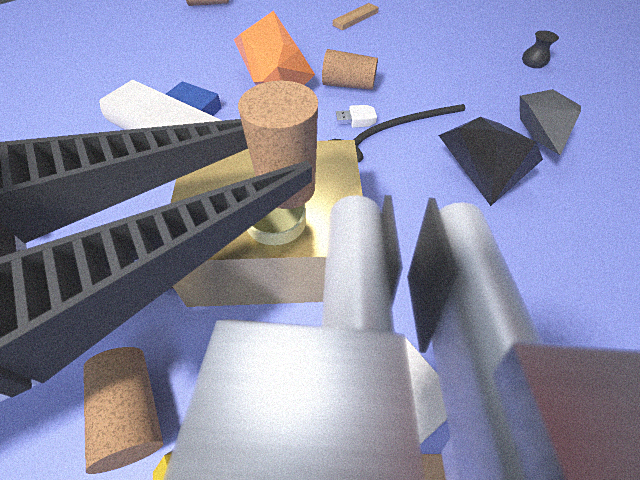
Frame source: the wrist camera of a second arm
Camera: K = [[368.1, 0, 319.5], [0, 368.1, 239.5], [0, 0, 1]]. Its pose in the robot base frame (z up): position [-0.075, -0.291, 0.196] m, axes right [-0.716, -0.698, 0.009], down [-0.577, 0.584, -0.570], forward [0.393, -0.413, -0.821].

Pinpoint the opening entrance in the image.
(274, 209)
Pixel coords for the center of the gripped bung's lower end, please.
(287, 188)
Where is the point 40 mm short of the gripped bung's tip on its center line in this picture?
(279, 113)
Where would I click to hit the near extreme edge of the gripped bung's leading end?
(290, 208)
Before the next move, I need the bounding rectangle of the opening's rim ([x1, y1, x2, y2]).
[245, 188, 303, 232]
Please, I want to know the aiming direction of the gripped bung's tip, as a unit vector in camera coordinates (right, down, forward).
[0.00, 0.59, 0.81]
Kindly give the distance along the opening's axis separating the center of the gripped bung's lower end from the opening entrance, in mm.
11.3 mm
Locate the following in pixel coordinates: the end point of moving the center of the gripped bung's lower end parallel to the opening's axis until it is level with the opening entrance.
(288, 203)
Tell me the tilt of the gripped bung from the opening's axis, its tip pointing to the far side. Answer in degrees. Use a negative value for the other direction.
-1.2
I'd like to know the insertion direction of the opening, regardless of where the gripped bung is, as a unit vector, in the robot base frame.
[0.00, 0.00, -1.00]
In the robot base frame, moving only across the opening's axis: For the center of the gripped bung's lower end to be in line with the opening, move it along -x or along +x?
+x
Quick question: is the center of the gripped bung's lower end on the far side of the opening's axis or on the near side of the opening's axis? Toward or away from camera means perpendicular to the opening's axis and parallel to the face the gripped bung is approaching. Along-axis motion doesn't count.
far side
